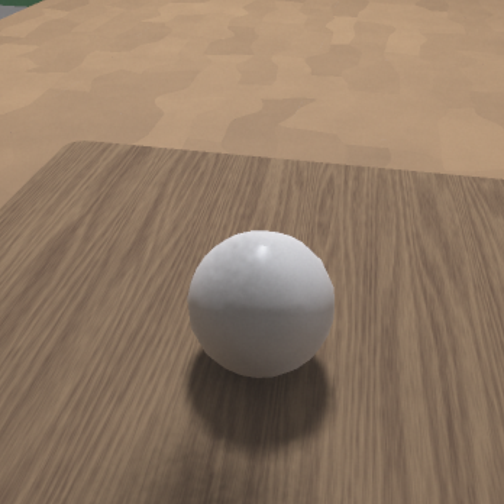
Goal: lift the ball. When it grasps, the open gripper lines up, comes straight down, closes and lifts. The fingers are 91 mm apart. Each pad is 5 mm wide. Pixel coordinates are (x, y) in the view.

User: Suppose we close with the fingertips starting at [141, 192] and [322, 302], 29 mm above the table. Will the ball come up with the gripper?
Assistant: No
